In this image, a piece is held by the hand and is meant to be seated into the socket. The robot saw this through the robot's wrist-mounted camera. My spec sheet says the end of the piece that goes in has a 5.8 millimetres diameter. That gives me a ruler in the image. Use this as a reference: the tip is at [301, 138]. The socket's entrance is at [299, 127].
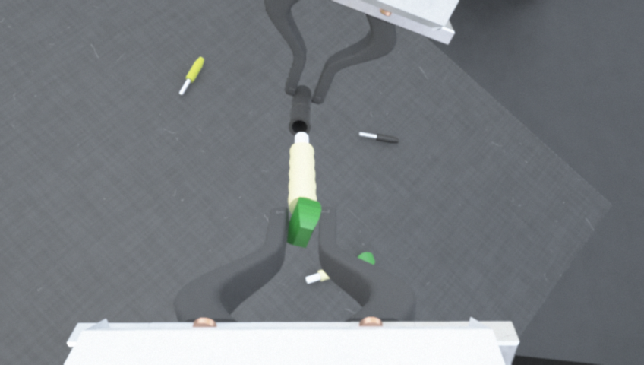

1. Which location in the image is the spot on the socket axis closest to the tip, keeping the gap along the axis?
[299, 132]
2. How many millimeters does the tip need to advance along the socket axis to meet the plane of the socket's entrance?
4.8 mm
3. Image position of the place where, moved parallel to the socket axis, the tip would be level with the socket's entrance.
[302, 132]
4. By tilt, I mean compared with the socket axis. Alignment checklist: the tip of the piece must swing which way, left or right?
right
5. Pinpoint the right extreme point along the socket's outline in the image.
[307, 128]
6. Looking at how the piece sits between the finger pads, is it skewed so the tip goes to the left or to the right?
left
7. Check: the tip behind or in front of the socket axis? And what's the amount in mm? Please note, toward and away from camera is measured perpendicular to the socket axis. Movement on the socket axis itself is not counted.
behind, 2.4 mm
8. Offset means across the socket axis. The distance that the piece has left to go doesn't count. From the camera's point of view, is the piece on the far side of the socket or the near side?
The far side
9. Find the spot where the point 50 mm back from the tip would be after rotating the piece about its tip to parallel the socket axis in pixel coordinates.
[296, 210]
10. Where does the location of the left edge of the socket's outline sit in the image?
[291, 126]
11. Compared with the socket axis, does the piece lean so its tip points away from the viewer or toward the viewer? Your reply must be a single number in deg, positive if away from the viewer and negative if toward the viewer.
0
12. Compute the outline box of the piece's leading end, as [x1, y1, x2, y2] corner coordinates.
[294, 131, 308, 144]
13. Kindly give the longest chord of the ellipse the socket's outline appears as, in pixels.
15 px
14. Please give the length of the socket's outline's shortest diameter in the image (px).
14 px
